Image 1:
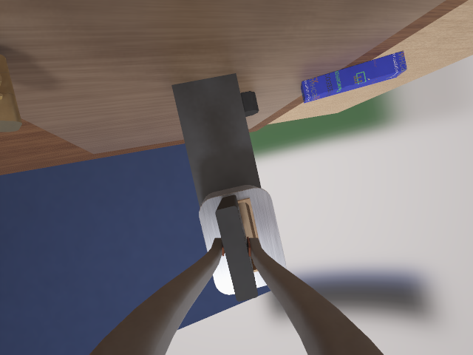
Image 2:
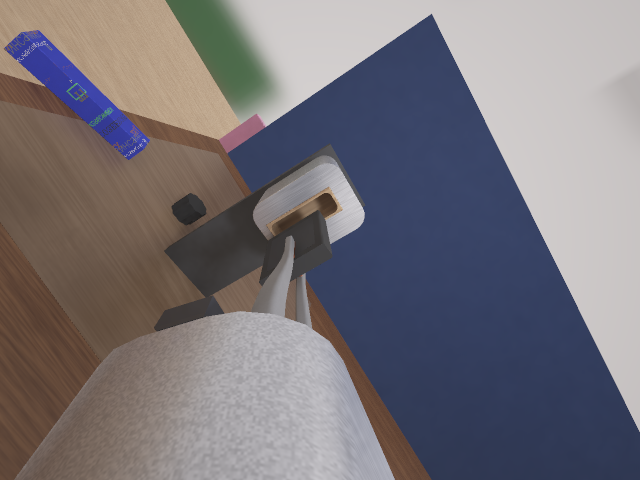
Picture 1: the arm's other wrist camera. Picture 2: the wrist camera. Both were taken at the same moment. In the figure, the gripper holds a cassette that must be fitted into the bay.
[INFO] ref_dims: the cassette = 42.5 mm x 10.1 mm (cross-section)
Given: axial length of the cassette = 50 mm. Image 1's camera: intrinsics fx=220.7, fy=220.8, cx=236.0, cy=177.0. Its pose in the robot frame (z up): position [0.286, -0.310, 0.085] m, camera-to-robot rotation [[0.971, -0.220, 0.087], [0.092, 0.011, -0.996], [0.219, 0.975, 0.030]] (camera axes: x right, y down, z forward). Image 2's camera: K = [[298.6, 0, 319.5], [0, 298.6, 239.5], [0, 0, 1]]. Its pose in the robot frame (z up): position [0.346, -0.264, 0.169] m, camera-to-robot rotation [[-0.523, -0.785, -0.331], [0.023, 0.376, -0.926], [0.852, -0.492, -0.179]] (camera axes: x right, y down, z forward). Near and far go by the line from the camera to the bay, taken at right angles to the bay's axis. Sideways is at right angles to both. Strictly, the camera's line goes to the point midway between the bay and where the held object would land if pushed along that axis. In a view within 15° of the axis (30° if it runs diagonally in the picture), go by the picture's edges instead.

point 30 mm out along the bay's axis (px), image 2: (302, 233)
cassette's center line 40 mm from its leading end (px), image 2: (295, 260)
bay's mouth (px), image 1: (244, 237)
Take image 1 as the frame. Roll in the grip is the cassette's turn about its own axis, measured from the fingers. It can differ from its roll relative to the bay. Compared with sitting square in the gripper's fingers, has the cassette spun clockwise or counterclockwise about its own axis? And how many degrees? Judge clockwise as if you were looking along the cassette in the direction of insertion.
counterclockwise, 14°
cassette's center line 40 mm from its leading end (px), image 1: (236, 246)
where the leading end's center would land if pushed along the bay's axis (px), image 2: (296, 229)
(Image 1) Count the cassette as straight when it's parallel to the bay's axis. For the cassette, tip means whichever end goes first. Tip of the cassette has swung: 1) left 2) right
2
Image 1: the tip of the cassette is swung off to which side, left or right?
right
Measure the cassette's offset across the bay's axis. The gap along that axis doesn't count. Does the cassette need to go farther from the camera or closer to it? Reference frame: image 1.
Farther from the camera, by 9.8 mm.
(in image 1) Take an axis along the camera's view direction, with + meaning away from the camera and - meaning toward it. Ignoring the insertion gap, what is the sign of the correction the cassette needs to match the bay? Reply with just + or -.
+
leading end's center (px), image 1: (236, 226)
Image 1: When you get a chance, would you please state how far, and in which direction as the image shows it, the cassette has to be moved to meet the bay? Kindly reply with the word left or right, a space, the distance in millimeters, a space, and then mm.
right 2.7 mm
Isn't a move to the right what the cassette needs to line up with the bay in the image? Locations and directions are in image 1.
Yes
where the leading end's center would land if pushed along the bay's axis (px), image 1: (235, 225)
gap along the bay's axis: 2.8 mm
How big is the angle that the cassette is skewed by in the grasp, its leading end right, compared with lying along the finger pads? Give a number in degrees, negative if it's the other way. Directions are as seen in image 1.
-1
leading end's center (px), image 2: (296, 231)
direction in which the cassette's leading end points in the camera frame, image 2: [-0.06, -0.44, 0.89]
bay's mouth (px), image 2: (304, 217)
